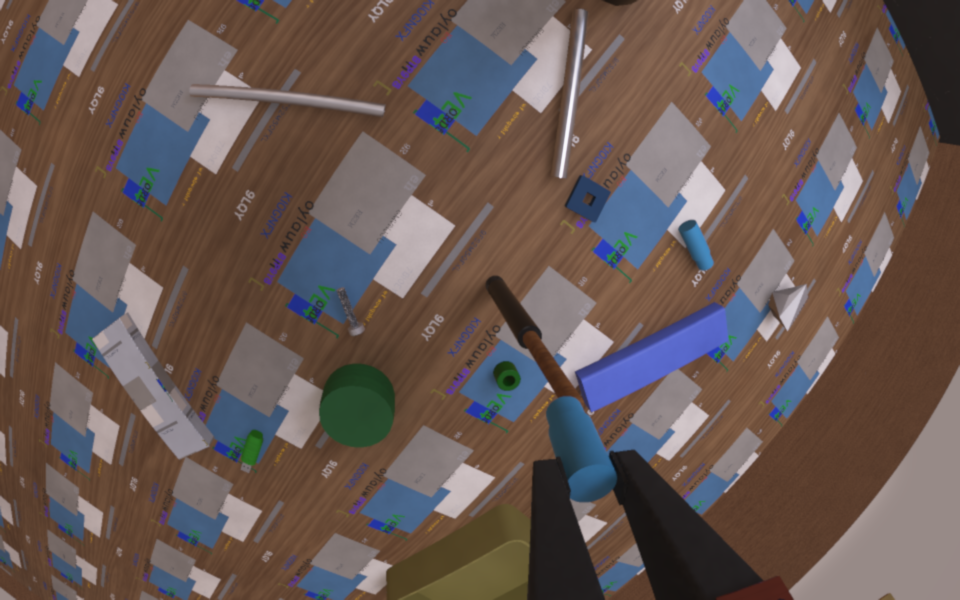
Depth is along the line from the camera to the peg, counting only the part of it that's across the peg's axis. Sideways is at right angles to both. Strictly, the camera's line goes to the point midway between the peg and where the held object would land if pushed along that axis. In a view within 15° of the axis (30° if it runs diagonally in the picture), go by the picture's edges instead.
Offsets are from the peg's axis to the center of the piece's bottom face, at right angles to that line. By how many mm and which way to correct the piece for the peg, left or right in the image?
4.6 mm right

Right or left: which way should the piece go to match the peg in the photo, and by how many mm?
Right, 4.6 mm

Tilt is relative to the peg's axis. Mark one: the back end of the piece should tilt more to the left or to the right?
right

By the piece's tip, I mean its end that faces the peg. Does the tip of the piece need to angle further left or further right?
Further left

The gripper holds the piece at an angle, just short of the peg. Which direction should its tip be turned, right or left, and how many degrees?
Left, 6 degrees
